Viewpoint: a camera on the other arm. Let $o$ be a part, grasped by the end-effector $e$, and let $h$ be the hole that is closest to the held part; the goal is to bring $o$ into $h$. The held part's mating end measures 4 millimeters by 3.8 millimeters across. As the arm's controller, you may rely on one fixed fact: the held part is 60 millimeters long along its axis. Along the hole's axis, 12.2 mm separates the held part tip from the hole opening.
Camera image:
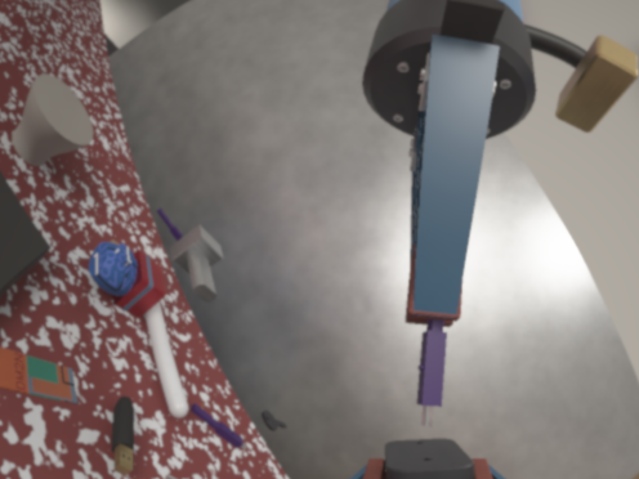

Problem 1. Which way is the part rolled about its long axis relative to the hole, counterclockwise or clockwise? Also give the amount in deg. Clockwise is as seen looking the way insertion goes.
Hard to tell from this view: somewhere between 34° clockwise and 18° counterclockwise. A closer look or another angle would help.
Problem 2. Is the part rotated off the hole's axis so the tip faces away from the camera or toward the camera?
toward
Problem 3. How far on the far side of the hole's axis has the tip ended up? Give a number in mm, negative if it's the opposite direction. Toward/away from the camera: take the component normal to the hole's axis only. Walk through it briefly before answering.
Tip at (427, 425), hole at (427, 459)
Gap along the axis ≈ 12.2 mm
Pushed straight in, it lands at (428, 460)
Its miss has a component of 1.0 px toward the camera
Scale that way ≈ 0.75 px/mm
Offset = 1.0 / 0.75 = 1.3 mm
Answer: -1.3
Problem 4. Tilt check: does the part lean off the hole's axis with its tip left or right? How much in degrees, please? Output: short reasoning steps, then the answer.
Tip at (427, 425)
30 mm back along its center line: (434, 338)
If it were straight, that would be at (424, 337)
The difference has a component of 9.2 px right
At about 2.93 px/mm, that's 9.2 / 2.93 = 3.1 mm
Its back end leans asin(3.1 / 30) = 6° that way, so its tip points left
Answer: 6° left
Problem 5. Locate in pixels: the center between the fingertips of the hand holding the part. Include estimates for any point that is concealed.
(431, 321)
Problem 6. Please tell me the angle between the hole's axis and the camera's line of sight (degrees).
75
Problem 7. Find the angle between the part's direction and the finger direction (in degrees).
0
